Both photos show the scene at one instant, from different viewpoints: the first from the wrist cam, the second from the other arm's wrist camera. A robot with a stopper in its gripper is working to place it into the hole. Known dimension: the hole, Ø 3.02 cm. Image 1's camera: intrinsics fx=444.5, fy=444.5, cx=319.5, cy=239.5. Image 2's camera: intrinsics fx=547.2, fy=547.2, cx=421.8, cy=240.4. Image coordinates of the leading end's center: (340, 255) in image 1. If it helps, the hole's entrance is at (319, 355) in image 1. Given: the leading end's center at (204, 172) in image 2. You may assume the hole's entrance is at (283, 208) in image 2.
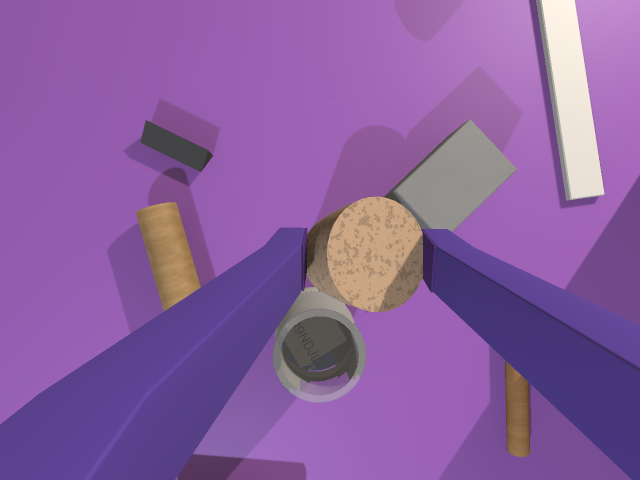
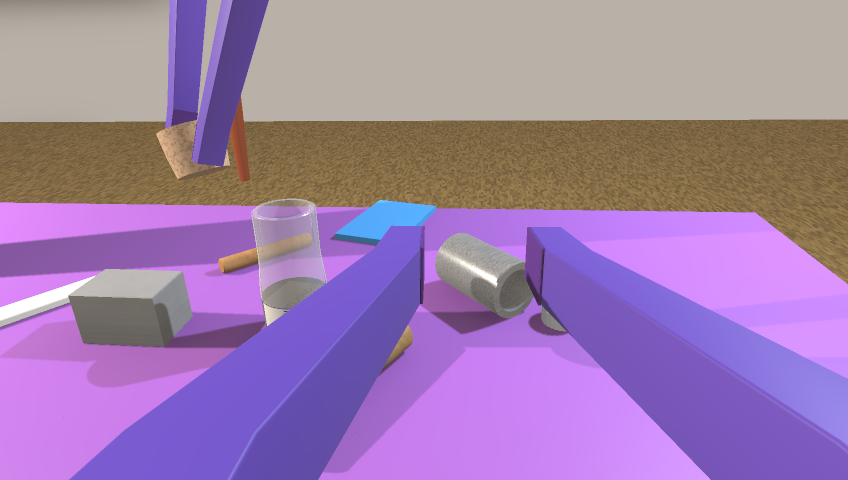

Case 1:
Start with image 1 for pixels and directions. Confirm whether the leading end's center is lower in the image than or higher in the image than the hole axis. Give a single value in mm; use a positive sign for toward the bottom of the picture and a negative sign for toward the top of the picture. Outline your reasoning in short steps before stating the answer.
Leading end at (340, 255), hole at (319, 355)
Gap along the axis ≈ 28.3 mm
Pushed straight in, it lands at (333, 255)
Its miss has a component of 100.6 px toward the top of the picture
Scale that way ≈ 2.6 px/mm
Offset = 100.6 / 2.6 = 38.7 mm
Final answer: -38.7

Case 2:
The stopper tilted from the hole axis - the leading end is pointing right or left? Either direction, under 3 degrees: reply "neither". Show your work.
Leading end at (340, 255)
20 mm back along its center line: (371, 254)
If it were straight, that would be at (346, 256)
The difference has a component of 26.2 px right
At about 3.55 px/mm, that's 26.2 / 3.55 = 7.4 mm
Its tail end leans asin(7.4 / 20) = 22° that way, so its leading end points left
Final answer: left

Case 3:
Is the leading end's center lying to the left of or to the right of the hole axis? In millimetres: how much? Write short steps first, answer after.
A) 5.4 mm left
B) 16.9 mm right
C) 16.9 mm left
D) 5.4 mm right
Leading end at (340, 255), hole at (319, 355)
Gap along the axis ≈ 28.3 mm
Pushed straight in, it lands at (333, 255)
Its miss has a component of 14.0 px right
Scale that way ≈ 2.59 px/mm
Offset = 14.0 / 2.59 = 5.4 mm
Final answer: D

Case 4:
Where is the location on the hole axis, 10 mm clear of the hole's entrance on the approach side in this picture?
(320, 362)

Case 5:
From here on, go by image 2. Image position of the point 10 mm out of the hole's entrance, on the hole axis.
(281, 192)

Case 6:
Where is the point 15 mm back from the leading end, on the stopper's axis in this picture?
(194, 144)

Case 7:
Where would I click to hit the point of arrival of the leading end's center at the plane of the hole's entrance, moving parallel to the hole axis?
(213, 223)

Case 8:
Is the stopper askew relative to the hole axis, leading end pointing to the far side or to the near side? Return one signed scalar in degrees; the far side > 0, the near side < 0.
-20

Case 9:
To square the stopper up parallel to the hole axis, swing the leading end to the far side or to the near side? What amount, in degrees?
20 degrees to the far side
